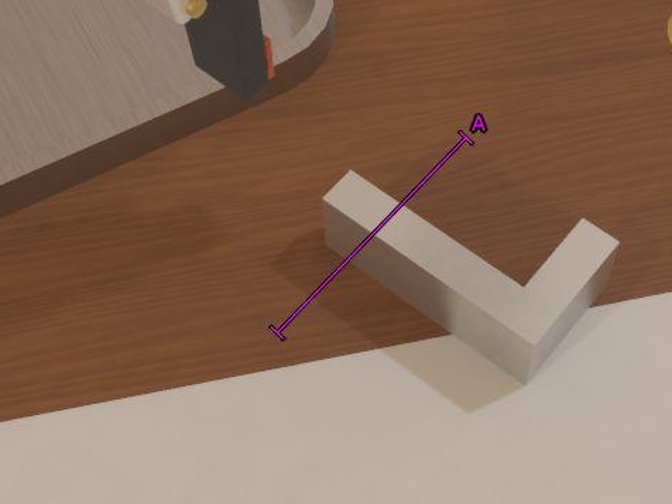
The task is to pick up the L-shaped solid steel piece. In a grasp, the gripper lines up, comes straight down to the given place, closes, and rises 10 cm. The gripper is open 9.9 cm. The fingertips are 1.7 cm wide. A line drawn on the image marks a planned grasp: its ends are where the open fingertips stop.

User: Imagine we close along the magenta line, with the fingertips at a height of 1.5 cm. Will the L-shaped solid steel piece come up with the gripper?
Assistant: Yes
